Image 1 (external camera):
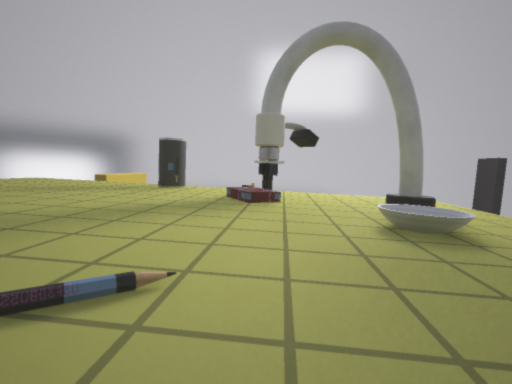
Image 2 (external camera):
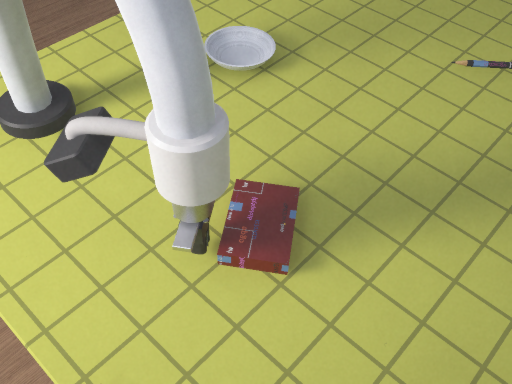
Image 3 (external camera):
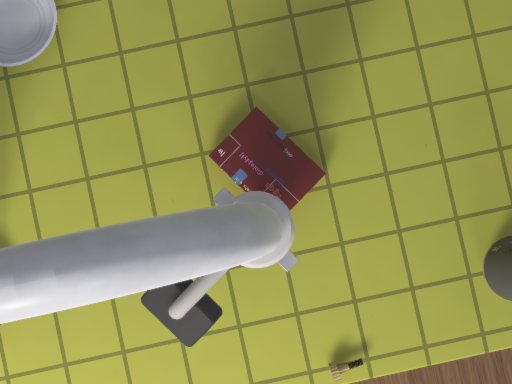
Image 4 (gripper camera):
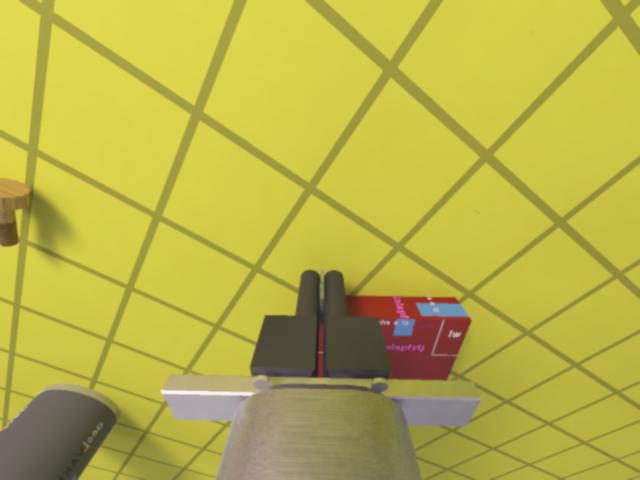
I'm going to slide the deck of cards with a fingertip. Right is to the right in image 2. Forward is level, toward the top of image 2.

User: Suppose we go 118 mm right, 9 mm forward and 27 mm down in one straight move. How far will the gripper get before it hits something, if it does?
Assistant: About 13 mm
